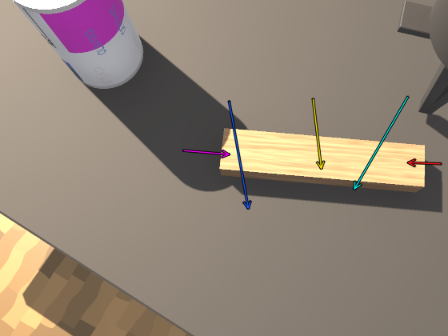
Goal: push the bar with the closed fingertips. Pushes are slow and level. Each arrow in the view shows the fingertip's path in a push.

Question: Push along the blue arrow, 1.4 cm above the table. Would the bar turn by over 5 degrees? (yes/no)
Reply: yes
